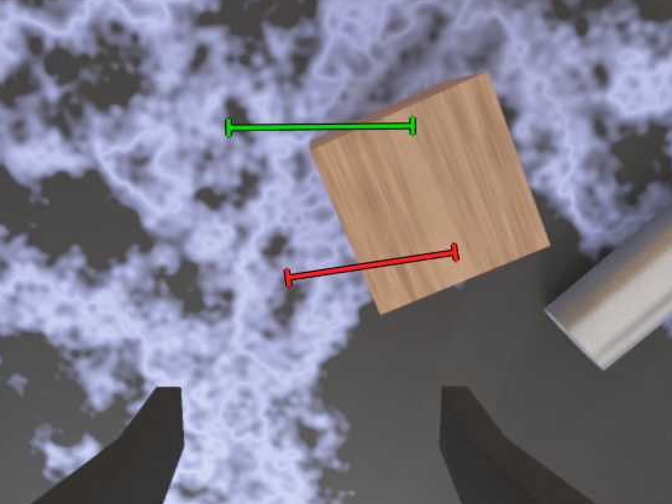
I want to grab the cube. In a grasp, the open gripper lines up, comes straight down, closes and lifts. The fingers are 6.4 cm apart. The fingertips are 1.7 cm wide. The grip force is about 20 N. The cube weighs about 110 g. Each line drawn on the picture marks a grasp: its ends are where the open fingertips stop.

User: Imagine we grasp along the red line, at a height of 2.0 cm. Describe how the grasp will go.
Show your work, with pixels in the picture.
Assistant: Open fingertips: [287, 277] and [455, 252]
Way in: a finger hits the cube at [499, 251].
Answer: A finger hits the cube on the way in.
